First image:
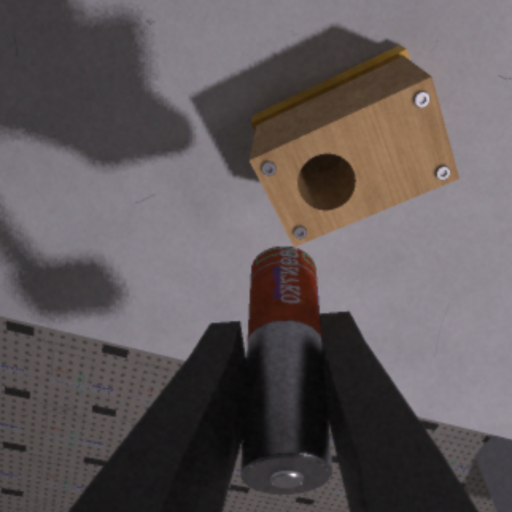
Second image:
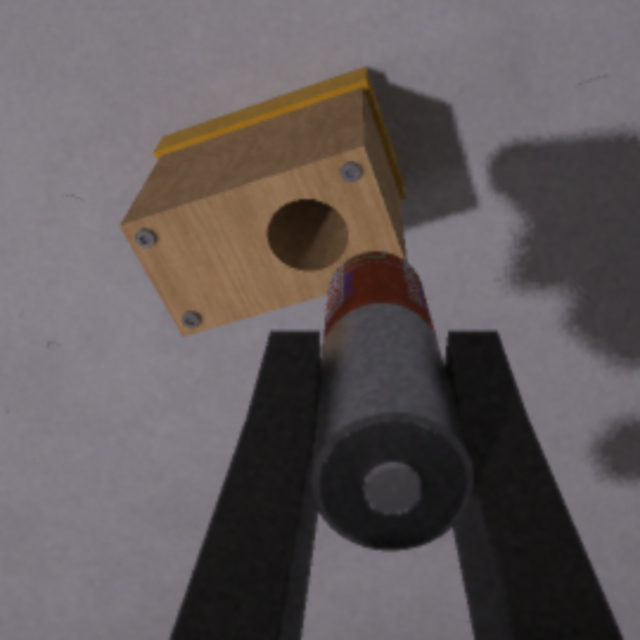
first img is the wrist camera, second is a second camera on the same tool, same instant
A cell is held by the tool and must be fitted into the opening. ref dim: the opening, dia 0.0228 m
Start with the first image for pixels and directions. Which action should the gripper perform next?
Swing the cell's back end 12 degrees toward the viewer, pivoting on its leading end. Move the cell 17.5 mm to the right and 10.6 mm toward the viewer. Then guide it straight in.
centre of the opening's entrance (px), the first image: [326, 182]
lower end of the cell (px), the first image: [283, 270]
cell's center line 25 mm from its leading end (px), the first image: [284, 328]
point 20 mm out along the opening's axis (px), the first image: [330, 202]
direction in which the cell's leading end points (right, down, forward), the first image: [-0.05, -0.73, 0.68]
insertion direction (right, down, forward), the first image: [-0.04, -0.57, 0.82]
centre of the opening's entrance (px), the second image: [307, 236]
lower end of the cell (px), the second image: [375, 296]
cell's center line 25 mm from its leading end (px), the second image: [379, 343]
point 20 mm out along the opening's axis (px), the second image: [303, 272]
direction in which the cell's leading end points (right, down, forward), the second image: [-0.01, -0.33, 0.94]
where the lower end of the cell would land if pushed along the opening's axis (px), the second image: [371, 202]
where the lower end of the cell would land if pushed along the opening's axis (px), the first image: [284, 211]
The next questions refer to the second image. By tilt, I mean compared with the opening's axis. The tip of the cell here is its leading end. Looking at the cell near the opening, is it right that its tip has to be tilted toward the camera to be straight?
Yes
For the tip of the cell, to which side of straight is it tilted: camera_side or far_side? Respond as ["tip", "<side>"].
["tip", "far_side"]
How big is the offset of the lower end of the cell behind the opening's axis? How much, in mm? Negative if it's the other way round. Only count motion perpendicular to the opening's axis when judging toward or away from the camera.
-11.2
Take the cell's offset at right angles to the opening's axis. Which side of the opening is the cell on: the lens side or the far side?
the lens side
